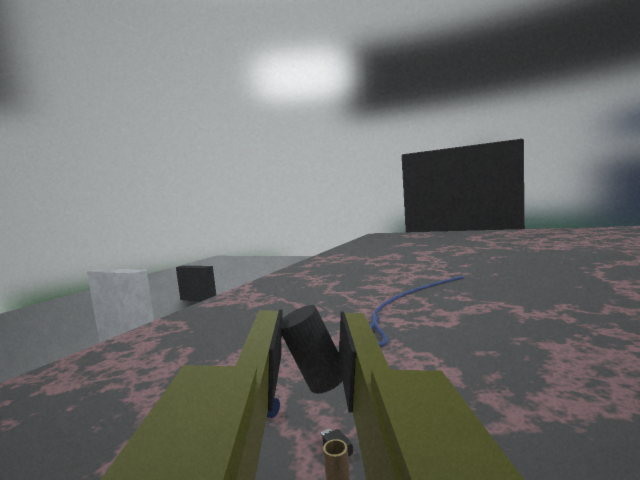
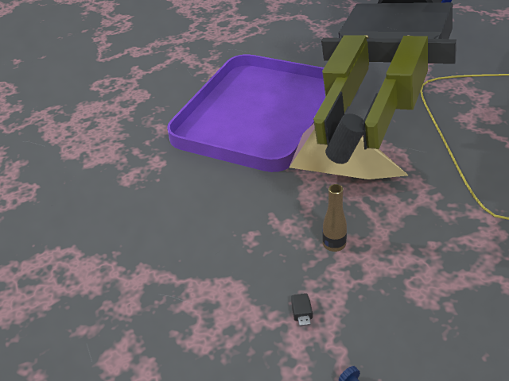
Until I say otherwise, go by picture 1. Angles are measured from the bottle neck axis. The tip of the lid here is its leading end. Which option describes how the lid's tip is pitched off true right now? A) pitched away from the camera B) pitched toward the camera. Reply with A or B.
A
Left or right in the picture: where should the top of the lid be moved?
Right
